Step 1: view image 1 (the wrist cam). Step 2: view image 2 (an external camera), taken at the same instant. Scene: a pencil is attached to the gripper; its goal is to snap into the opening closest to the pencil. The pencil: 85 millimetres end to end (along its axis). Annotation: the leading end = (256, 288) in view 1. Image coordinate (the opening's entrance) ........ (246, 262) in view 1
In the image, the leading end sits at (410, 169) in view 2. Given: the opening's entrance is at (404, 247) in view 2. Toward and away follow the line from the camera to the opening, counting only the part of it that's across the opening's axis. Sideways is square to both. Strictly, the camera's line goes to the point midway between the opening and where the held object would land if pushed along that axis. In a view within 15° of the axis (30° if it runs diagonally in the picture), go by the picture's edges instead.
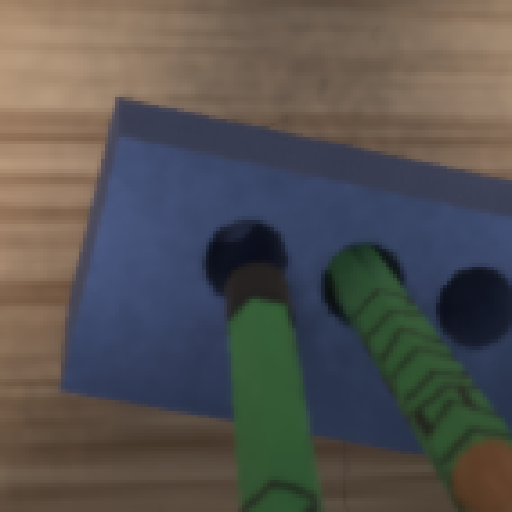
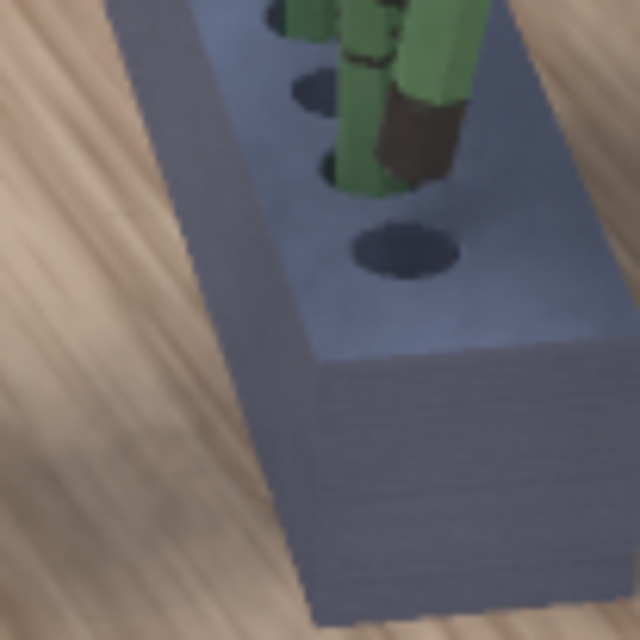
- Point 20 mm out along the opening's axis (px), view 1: (269, 321)
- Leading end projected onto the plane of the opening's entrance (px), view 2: (409, 245)
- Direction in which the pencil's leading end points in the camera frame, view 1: [-0.08, -0.22, 0.97]
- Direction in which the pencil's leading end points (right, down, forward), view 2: [-0.23, 0.76, 0.61]
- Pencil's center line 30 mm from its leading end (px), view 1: (276, 457)
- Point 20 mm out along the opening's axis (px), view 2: (408, 46)
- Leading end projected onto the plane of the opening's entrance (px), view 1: (248, 267)
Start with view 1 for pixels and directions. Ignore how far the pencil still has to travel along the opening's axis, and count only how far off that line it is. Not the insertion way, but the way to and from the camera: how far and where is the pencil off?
0.6 mm too far from the camera
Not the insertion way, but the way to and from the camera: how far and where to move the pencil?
0.6 mm closer to the camera
